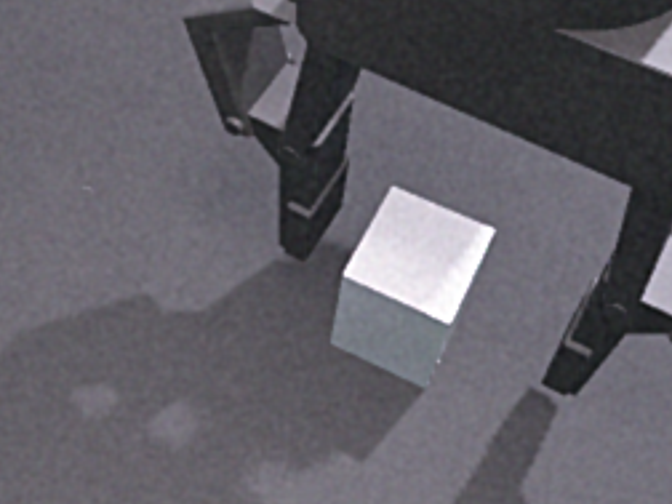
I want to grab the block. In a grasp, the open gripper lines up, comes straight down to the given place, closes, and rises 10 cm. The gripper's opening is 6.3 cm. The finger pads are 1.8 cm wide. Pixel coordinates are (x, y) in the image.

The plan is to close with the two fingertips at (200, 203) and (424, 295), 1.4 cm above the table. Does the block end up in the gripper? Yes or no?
No
